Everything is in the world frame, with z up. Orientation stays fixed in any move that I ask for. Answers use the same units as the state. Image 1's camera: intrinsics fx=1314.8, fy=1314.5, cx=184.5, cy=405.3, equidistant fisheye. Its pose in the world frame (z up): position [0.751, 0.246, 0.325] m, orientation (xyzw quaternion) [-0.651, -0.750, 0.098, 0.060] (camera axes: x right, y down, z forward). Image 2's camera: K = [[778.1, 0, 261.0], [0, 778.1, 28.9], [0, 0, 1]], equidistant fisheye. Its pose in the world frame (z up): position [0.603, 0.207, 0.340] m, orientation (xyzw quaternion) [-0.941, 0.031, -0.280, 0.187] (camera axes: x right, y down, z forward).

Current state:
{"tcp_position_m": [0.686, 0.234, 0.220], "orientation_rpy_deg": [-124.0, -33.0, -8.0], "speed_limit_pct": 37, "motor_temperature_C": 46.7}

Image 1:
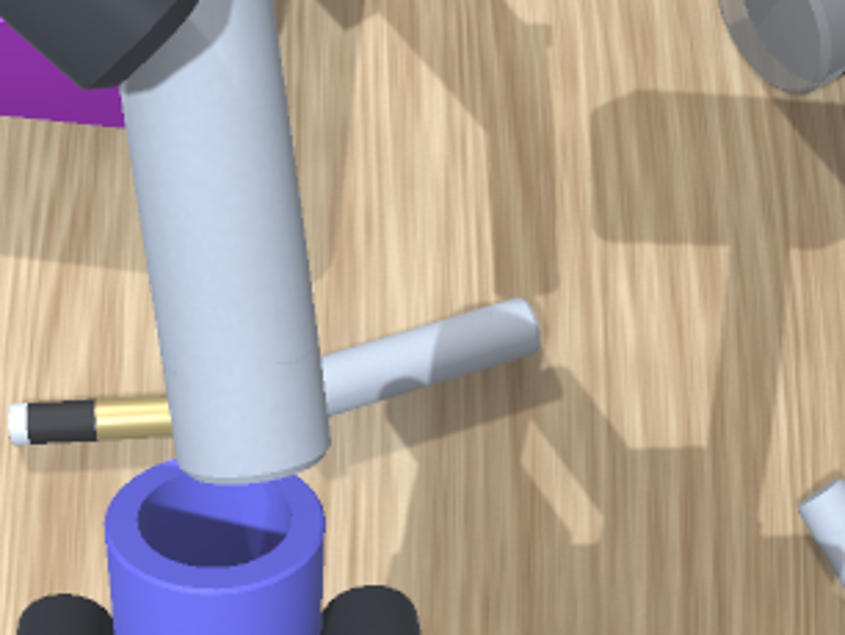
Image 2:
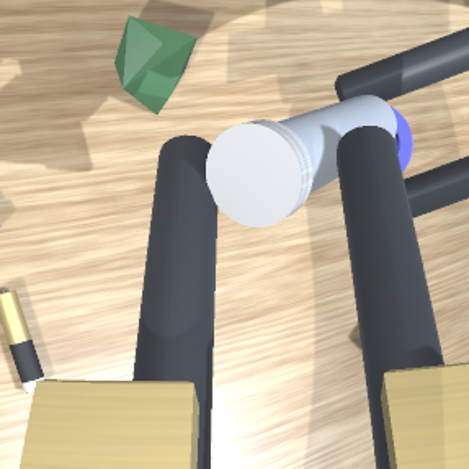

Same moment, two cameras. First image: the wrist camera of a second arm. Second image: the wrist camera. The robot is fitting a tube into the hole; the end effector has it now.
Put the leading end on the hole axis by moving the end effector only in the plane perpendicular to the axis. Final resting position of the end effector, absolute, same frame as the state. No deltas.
[0.686, 0.230, 0.219]
